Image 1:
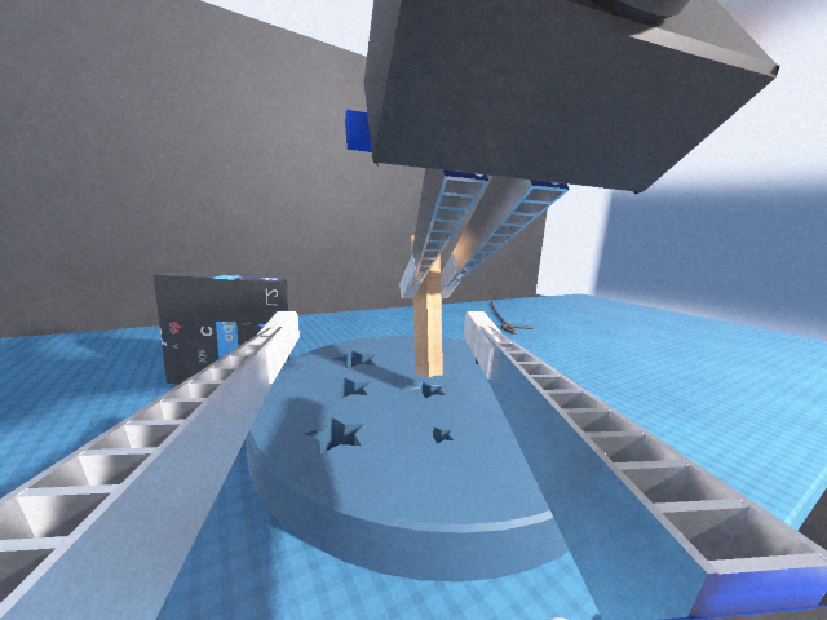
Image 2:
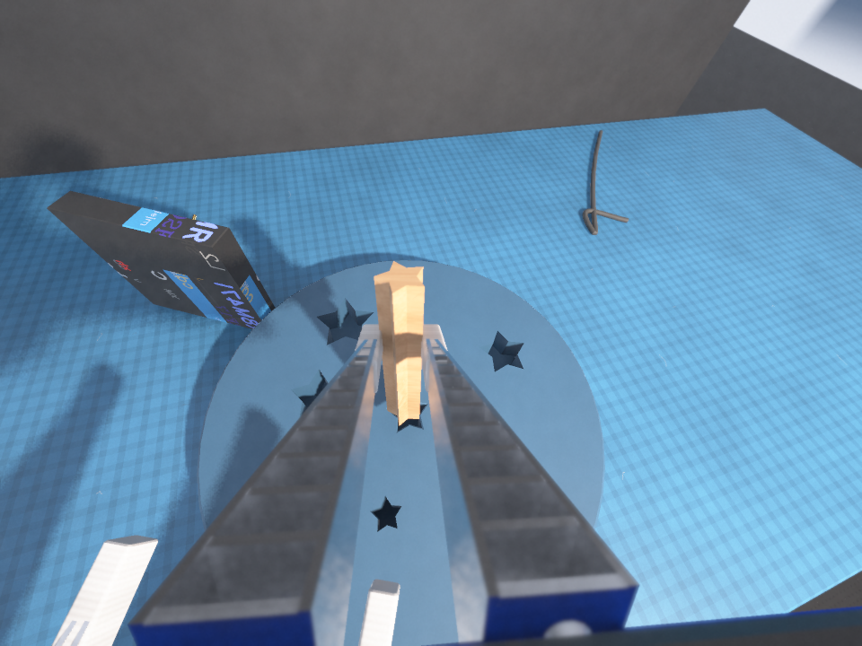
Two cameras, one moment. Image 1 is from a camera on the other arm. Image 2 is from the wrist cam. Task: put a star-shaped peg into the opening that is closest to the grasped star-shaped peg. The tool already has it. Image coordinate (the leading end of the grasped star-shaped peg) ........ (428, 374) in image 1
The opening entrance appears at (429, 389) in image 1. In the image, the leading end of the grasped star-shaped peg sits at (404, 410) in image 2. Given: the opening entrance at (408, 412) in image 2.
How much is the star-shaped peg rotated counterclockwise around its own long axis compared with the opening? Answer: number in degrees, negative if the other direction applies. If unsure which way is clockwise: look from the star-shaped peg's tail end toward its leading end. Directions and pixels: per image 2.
13

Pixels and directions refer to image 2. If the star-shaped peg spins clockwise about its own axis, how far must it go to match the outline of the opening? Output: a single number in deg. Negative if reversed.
13

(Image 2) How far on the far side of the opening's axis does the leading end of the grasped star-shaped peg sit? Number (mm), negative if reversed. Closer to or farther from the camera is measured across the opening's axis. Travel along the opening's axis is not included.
-2.6

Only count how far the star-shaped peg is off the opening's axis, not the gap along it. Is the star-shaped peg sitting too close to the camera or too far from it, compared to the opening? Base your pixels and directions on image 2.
Too close

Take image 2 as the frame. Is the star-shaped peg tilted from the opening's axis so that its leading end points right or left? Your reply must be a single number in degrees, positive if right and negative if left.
2

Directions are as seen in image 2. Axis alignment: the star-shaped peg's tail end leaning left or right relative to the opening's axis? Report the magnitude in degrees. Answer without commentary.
2° left

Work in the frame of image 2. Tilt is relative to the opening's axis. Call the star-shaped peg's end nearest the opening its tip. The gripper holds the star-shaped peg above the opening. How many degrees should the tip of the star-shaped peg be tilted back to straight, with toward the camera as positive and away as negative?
-12°

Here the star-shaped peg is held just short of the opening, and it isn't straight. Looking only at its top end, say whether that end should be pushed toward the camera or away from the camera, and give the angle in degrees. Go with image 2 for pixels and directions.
Toward the camera, 12°
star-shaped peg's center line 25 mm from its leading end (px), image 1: (427, 340)
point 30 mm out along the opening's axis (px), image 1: (431, 351)
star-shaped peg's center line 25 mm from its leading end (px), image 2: (404, 386)
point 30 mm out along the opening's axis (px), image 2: (408, 396)
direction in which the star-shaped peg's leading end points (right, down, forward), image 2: [-0.05, 0.70, 0.71]
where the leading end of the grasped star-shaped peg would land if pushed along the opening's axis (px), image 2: (404, 416)
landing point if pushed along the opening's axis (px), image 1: (427, 391)

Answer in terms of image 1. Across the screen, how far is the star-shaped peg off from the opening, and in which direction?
1.1 mm to the left

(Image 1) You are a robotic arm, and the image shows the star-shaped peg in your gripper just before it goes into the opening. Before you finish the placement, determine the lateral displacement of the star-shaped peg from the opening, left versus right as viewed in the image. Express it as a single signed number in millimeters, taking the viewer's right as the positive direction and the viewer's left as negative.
-1.1 mm
